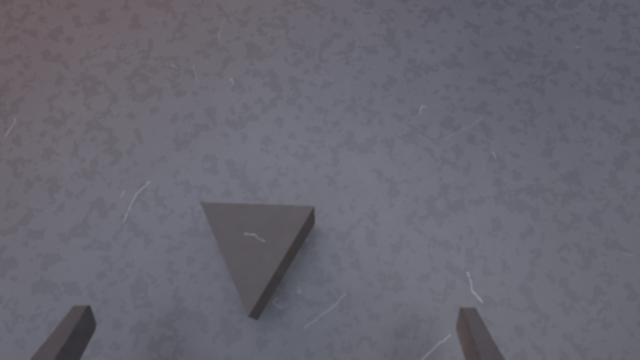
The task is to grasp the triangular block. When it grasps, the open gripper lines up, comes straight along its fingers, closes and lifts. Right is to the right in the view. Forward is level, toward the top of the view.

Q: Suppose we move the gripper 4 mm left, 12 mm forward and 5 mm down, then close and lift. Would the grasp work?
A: No.
